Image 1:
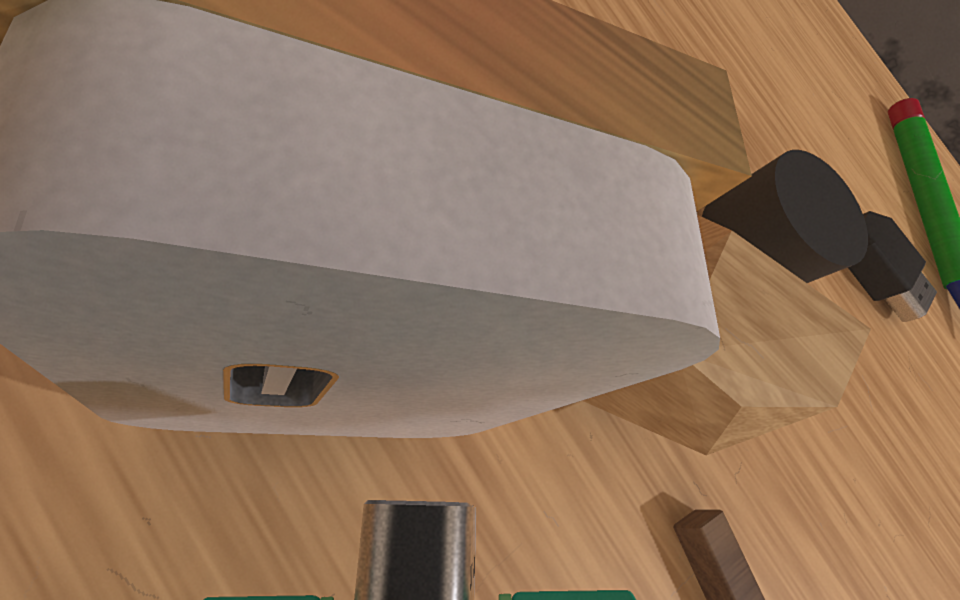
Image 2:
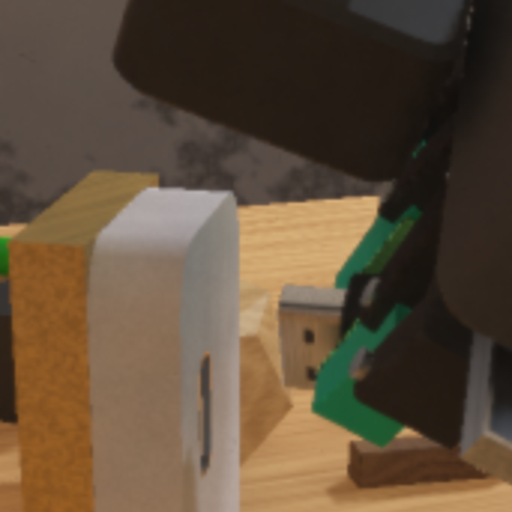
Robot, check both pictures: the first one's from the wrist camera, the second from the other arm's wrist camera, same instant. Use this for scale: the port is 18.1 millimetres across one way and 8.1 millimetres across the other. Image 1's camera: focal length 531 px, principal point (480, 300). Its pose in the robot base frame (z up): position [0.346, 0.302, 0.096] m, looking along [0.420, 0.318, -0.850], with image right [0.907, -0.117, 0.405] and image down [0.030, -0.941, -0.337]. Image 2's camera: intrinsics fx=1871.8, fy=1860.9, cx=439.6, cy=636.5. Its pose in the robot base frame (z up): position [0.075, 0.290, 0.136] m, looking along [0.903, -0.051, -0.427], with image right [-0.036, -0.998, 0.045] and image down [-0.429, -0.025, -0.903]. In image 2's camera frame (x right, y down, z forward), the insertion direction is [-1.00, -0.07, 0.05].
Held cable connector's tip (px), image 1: (428, 503)
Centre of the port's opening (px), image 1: (277, 389)
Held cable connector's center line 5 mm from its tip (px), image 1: (424, 572)
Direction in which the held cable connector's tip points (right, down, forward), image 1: [0.02, -0.93, 0.37]
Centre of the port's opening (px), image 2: (205, 414)
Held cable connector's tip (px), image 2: (284, 336)
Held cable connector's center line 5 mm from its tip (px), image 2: (315, 339)
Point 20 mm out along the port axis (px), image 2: (334, 422)
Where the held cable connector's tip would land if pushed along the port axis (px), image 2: (218, 332)
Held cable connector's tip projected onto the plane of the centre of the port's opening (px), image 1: (430, 377)
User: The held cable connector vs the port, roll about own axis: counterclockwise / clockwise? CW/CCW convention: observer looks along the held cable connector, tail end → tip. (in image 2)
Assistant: Counterclockwise
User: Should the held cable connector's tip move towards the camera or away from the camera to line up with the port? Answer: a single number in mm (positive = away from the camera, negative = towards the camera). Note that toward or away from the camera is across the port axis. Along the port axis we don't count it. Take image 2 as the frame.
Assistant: -9
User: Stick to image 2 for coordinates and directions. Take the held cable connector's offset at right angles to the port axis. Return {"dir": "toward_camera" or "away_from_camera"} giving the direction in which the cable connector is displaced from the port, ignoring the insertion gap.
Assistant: {"dir": "away_from_camera"}
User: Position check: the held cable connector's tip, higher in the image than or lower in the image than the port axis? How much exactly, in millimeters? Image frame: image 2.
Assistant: Higher, 13 mm
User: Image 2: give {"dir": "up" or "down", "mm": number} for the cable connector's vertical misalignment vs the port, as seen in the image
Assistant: {"dir": "up", "mm": 13}
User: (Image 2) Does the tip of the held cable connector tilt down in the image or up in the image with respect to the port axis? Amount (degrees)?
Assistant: Up, 1 degree
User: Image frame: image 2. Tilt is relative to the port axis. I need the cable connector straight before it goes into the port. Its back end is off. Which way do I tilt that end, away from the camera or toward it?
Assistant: Away from the camera.
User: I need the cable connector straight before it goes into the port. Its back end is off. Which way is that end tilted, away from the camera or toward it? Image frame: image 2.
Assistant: Toward the camera.
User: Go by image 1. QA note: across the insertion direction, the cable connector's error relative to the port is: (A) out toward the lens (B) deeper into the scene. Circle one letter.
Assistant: A
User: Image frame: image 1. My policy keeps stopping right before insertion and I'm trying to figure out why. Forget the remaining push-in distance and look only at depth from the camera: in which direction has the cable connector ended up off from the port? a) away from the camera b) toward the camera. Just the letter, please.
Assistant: b
